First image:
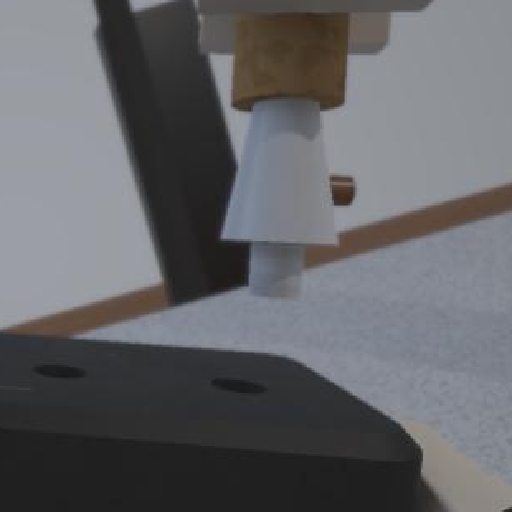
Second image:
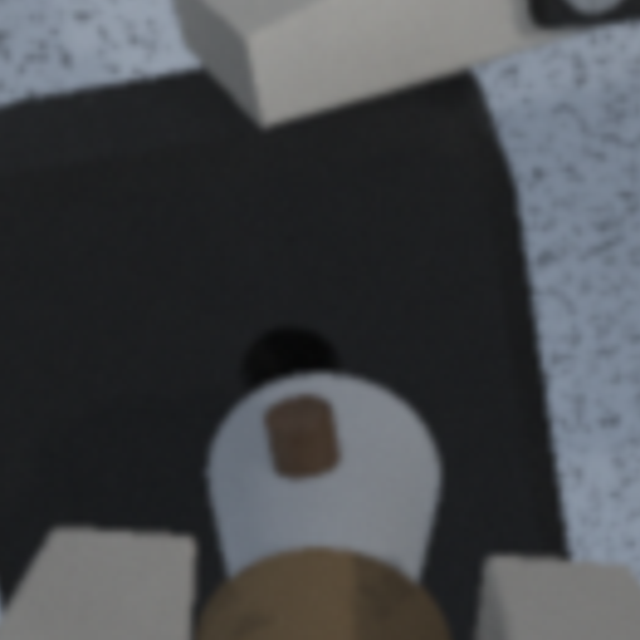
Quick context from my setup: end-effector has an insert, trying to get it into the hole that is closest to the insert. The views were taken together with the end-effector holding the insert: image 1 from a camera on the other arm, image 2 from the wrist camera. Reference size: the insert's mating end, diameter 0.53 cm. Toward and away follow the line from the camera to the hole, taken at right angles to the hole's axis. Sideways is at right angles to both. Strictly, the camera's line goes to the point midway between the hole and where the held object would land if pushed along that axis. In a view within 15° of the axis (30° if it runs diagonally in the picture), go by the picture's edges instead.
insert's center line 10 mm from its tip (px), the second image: (323, 522)
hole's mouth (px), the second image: (290, 373)
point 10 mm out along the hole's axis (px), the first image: (246, 297)
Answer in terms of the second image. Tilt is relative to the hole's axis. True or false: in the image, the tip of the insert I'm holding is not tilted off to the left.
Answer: True
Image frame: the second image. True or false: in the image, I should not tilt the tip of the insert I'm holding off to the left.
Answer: False
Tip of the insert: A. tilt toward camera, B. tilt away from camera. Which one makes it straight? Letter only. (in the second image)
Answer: B
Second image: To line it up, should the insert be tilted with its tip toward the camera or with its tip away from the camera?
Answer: Tilt it 2° with its tip away from the camera.
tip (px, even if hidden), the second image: (323, 418)
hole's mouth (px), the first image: (237, 385)
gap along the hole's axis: 11 mm
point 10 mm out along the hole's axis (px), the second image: (294, 457)
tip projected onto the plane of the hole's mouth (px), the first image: (265, 392)
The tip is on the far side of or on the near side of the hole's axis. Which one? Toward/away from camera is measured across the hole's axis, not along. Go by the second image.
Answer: near side
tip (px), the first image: (274, 296)
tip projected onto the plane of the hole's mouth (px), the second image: (317, 332)
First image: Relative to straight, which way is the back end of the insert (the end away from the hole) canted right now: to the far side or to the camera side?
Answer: Far side
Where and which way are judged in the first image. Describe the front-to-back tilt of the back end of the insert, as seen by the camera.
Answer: Leaning away from the camera
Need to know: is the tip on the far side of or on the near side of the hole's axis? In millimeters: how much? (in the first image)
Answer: 1 mm to the near side
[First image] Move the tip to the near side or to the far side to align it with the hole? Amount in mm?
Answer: 1 mm to the far side
